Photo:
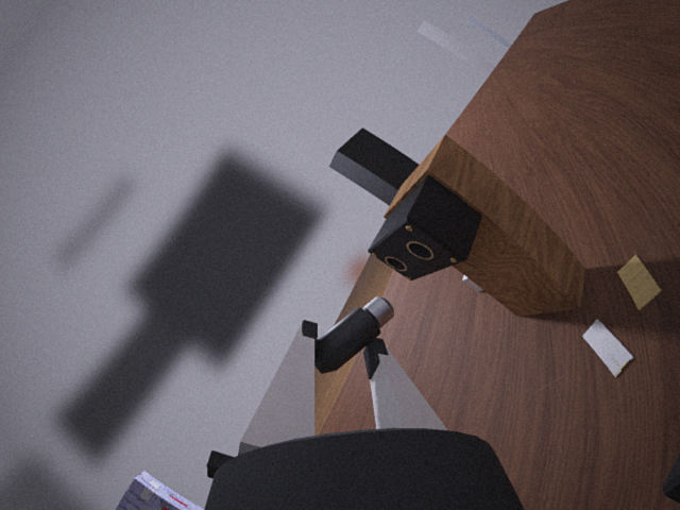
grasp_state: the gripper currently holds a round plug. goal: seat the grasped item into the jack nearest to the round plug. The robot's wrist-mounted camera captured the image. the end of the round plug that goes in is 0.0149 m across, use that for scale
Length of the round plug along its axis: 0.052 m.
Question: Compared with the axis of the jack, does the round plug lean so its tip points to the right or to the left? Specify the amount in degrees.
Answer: right, 19°
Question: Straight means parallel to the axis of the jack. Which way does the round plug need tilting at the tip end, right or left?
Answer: Left
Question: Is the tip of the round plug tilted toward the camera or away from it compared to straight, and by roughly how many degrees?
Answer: Away from the camera, 5°
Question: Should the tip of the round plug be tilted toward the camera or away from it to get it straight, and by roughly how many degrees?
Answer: Toward the camera, 5°
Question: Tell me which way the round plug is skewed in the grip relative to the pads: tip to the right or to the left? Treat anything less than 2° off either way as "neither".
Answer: right
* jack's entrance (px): x=419, y=250
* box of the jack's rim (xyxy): [408, 242, 431, 258]
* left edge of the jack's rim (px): x=408, y=245
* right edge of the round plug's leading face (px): x=393, y=311
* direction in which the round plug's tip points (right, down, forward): [0.78, -0.57, 0.28]
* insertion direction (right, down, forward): [0.52, -0.80, 0.31]
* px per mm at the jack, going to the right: 1.6
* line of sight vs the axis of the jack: 63°
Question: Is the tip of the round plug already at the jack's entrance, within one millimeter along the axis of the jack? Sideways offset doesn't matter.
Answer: no
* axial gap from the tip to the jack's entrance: 40.3 mm
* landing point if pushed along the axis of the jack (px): x=417, y=247
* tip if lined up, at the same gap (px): x=390, y=307
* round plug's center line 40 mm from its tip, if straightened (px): x=351, y=367
